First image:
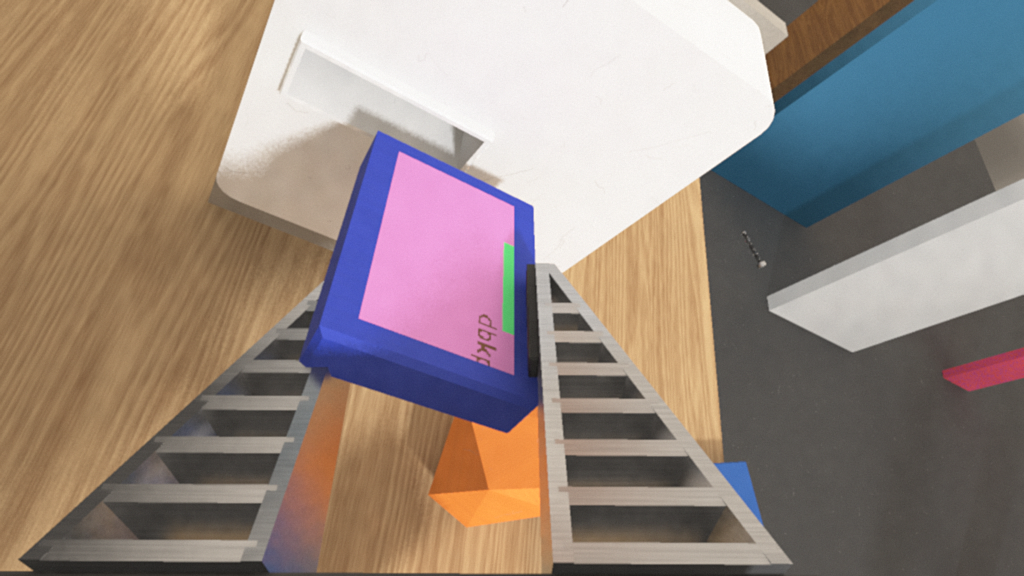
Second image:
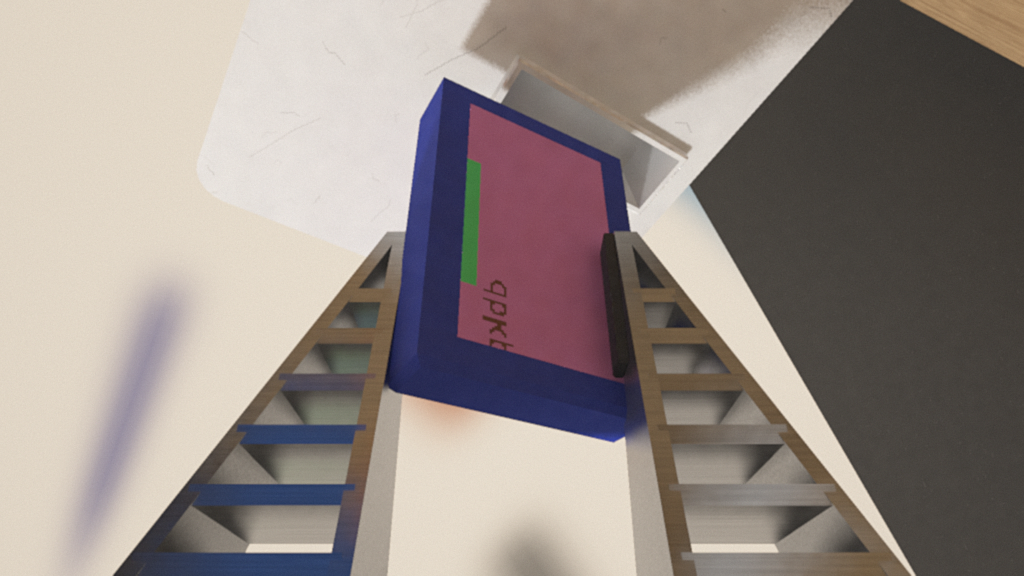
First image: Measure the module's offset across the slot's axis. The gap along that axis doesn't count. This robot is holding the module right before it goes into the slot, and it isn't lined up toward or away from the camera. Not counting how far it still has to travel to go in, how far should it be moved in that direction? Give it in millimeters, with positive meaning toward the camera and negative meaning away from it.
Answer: +4.1 mm
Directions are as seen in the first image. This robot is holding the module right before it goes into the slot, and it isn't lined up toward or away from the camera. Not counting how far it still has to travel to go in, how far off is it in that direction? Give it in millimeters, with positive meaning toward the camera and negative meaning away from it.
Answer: -4.1 mm
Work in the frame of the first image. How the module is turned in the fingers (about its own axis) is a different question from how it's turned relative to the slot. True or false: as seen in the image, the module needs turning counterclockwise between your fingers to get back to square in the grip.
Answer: True
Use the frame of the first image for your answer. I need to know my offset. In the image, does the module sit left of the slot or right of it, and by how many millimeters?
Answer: Right of it, 16.8 mm
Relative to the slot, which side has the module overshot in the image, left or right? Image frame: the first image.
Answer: Right
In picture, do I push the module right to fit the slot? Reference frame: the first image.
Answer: No
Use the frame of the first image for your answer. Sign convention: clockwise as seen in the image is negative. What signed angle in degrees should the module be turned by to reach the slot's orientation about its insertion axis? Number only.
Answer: -2.5
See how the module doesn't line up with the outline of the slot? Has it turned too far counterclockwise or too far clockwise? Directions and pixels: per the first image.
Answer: counterclockwise
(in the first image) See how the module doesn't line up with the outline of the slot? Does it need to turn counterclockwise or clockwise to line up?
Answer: clockwise
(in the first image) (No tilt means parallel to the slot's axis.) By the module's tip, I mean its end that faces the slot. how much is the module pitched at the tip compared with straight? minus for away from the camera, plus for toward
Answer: -14.5°
